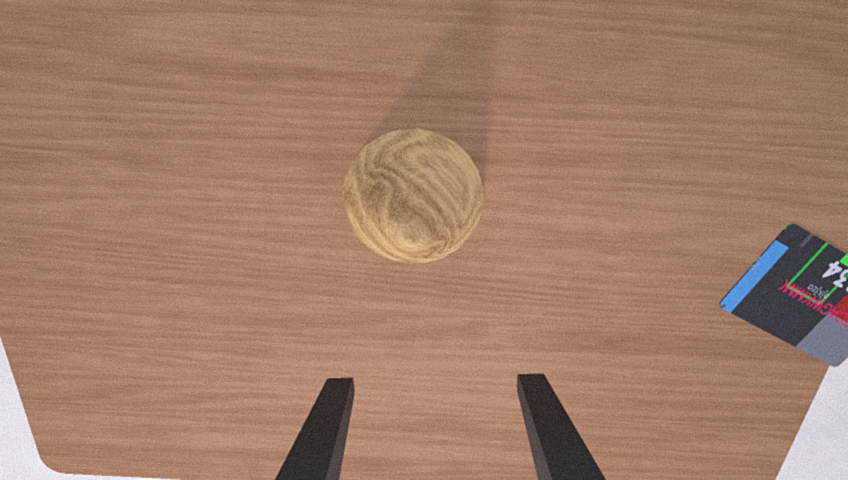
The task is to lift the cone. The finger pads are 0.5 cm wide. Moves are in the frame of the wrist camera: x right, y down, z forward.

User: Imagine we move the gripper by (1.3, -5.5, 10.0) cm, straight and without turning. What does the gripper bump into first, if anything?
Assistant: The cone
